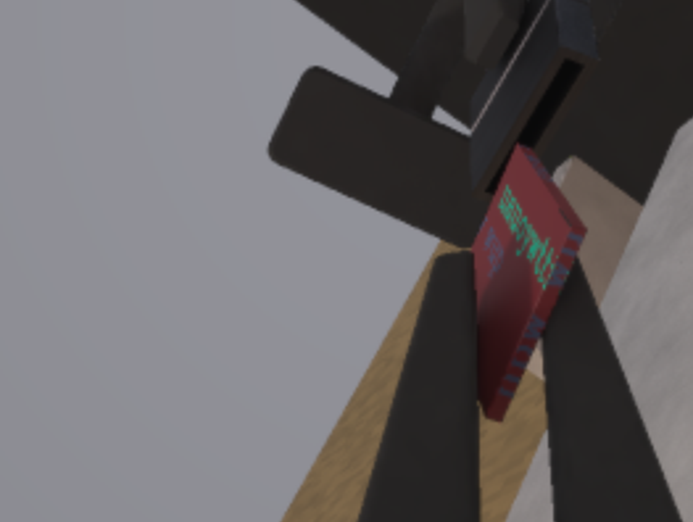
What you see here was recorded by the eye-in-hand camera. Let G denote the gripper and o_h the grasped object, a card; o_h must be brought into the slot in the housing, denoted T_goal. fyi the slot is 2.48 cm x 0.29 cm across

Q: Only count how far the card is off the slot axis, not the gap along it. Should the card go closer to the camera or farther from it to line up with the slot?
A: Closer
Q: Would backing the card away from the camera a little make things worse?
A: Yes
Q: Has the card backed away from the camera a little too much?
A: Yes
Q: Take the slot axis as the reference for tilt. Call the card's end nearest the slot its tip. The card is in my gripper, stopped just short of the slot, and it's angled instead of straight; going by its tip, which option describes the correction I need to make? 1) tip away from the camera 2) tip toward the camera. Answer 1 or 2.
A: 2
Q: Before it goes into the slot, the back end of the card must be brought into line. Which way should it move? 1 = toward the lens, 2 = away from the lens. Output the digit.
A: 2
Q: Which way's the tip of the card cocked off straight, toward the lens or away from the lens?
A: Away
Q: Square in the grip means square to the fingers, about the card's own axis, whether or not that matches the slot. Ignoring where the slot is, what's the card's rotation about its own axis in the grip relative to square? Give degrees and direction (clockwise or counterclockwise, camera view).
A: 26° clockwise
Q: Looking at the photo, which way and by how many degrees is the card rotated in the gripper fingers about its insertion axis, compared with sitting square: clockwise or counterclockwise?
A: clockwise, 26°
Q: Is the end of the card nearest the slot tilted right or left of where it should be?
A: left
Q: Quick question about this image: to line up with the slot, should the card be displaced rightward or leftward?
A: It should be displaced rightward.
